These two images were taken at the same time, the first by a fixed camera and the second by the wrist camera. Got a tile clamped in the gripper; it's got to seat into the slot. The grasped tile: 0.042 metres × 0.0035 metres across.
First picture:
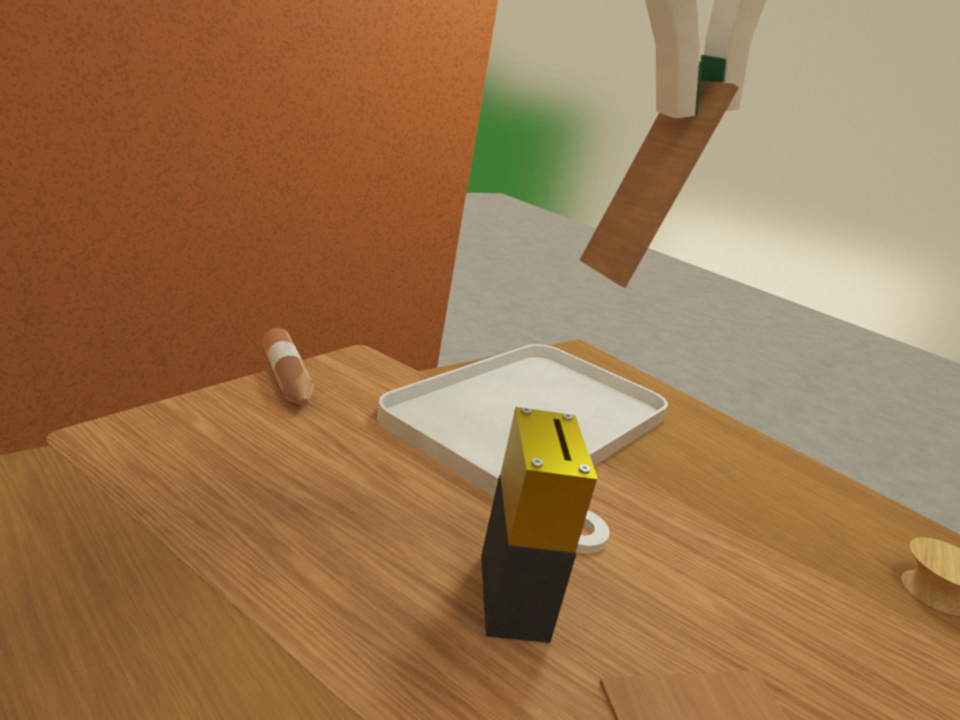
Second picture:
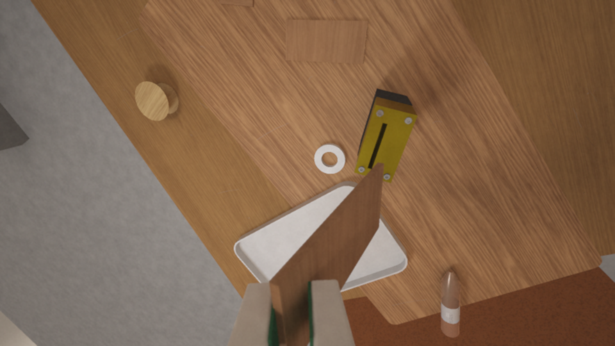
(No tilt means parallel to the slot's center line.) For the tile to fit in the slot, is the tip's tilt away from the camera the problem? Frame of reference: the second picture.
No
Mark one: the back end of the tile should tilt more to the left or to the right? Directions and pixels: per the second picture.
right
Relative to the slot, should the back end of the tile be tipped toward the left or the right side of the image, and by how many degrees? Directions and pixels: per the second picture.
Toward the right side, 19 degrees
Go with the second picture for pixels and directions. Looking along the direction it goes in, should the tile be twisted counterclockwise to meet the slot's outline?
No.
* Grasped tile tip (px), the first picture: (600, 273)
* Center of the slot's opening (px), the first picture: (561, 438)
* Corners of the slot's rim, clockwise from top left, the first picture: (552, 418), (559, 419), (572, 461), (564, 460)
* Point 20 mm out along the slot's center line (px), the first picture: (570, 404)
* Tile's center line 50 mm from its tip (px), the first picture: (656, 172)
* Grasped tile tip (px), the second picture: (378, 196)
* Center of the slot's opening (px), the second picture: (377, 146)
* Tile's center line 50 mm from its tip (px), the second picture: (339, 251)
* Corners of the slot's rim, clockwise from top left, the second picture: (382, 122), (387, 124), (371, 169), (367, 168)
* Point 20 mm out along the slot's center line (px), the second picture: (376, 154)
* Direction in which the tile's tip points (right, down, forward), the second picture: [0.53, -0.40, 0.74]
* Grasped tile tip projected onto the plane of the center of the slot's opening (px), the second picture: (379, 147)
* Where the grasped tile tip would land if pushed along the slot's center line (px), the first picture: (558, 438)
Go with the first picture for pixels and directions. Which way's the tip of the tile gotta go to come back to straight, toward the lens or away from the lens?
Away
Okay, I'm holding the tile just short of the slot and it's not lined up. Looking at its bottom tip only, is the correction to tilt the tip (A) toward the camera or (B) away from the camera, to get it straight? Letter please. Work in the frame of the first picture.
B
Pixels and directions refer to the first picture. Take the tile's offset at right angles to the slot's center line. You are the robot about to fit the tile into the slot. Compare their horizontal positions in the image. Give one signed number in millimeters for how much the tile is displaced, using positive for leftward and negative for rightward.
+1.8 mm
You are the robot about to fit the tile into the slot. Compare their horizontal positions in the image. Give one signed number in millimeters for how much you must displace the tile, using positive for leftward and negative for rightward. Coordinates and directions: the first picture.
-1.8 mm
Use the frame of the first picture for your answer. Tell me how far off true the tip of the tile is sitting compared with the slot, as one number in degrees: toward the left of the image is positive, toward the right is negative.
15°
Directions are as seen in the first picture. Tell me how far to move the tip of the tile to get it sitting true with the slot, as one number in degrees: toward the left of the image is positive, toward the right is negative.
-15°
